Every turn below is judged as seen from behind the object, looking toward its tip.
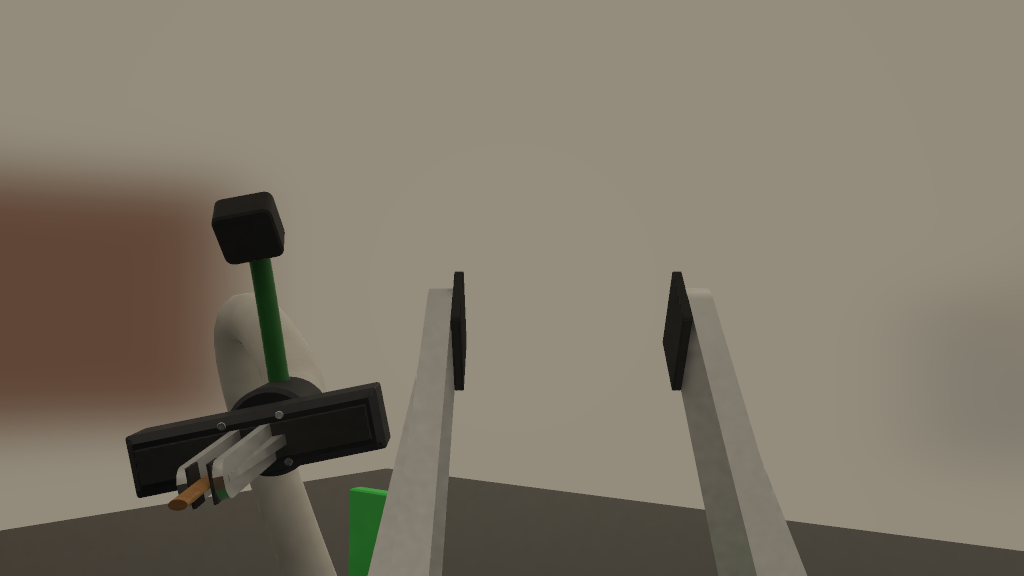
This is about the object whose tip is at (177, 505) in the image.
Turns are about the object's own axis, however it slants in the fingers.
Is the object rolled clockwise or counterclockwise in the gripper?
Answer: counterclockwise

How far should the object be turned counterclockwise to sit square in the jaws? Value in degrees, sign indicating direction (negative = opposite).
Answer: -11
